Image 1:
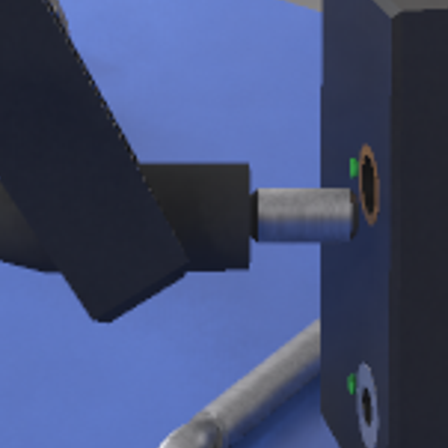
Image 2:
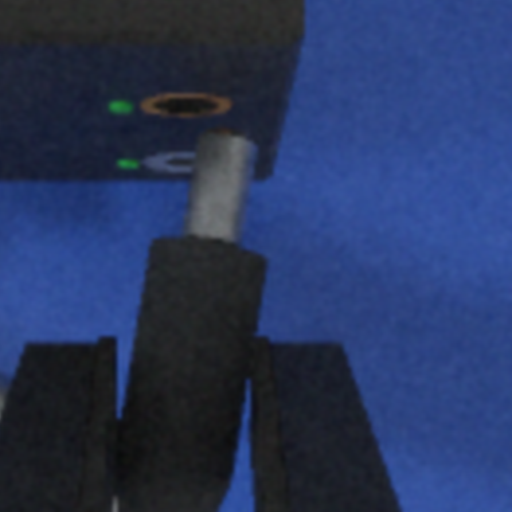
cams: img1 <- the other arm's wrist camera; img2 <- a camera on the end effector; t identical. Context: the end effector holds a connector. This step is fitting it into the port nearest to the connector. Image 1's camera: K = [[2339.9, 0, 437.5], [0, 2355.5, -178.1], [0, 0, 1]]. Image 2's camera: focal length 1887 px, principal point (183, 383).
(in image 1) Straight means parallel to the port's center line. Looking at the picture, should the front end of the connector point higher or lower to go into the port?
higher
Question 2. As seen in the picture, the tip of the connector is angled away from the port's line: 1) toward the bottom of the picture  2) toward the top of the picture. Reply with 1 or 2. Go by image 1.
1
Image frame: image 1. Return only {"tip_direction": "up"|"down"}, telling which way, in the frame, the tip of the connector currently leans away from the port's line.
{"tip_direction": "down"}
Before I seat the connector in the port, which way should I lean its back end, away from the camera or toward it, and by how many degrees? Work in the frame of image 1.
Toward the camera, by 9 degrees.
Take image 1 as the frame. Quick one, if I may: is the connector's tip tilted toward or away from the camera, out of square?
Toward
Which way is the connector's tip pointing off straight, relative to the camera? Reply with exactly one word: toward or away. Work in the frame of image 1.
toward
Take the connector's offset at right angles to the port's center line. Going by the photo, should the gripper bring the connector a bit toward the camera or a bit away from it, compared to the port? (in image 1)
A bit away from the camera, 3.1 mm.
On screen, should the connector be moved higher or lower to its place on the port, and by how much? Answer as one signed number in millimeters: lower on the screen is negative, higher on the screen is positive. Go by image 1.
+2.9 mm
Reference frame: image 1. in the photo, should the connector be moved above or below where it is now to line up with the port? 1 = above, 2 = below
1
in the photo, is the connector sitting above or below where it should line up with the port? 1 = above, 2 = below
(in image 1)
2
